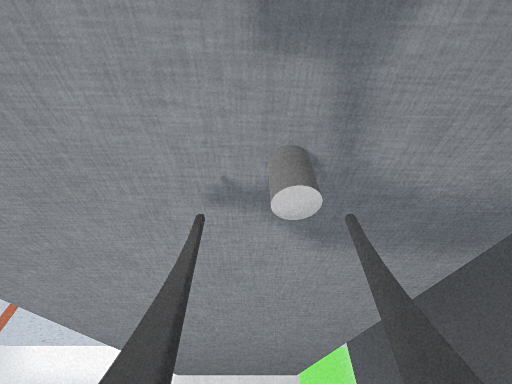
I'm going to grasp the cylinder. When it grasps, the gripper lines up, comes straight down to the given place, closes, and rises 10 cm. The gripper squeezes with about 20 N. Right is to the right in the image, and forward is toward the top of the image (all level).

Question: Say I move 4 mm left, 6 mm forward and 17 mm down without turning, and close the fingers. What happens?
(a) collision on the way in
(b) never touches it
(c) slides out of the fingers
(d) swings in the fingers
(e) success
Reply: e

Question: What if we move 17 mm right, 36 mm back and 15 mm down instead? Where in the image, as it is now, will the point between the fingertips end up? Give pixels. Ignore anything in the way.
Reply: (294, 231)

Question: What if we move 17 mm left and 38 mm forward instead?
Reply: (239, 158)

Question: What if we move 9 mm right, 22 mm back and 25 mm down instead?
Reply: (284, 208)

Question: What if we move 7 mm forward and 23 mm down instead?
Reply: (273, 178)

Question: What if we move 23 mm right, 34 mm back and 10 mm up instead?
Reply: (310, 265)
